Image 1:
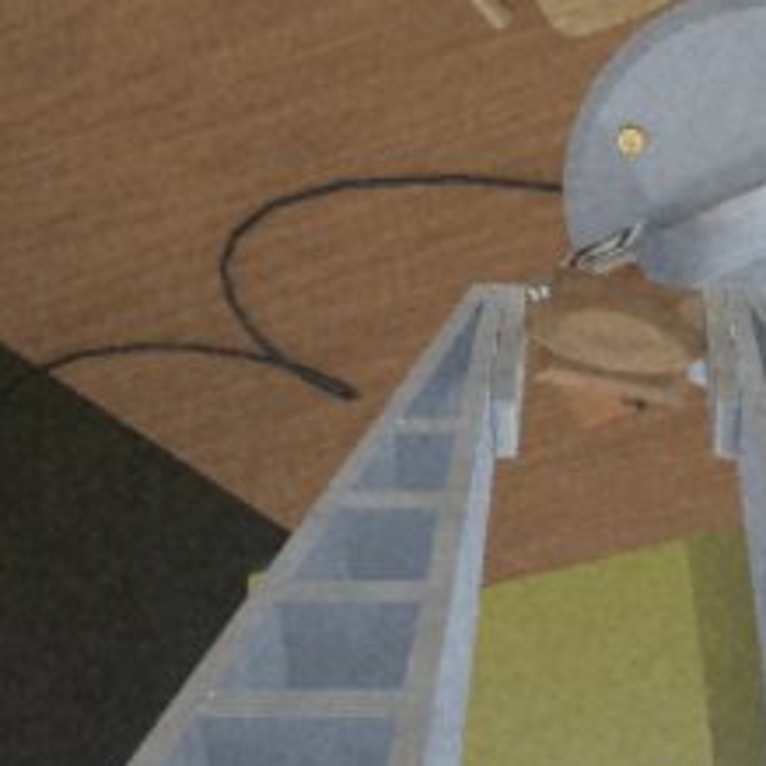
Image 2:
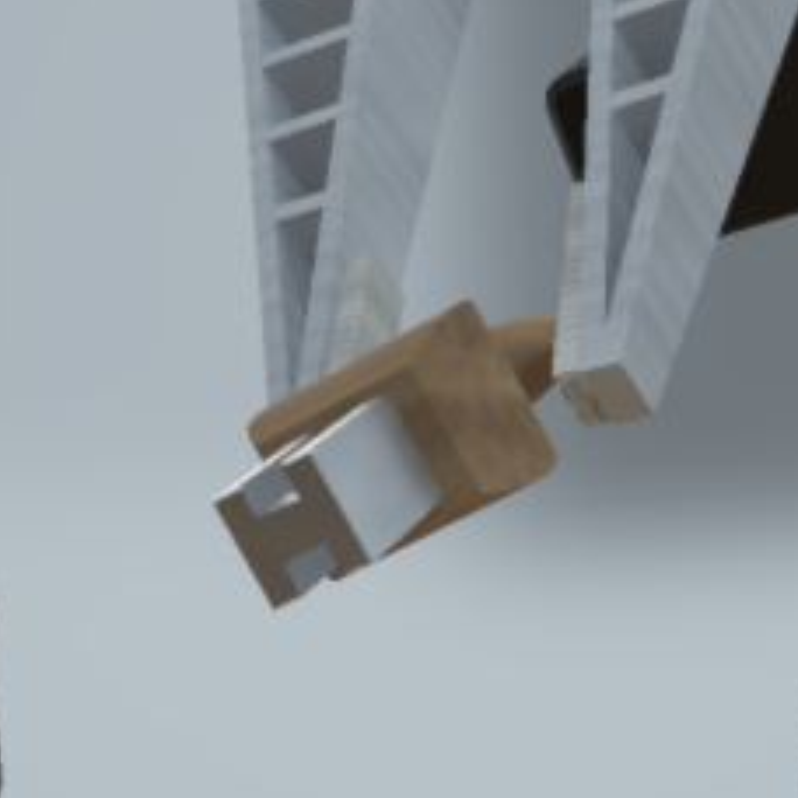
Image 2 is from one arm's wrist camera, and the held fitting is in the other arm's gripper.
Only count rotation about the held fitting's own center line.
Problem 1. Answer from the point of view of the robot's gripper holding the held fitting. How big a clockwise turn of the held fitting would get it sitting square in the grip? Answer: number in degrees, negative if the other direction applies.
-10.6
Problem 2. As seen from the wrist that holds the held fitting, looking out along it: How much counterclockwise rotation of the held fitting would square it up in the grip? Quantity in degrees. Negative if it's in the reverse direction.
10.6
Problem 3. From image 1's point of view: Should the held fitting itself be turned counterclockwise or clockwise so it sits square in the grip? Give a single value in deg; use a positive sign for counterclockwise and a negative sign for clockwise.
10.6
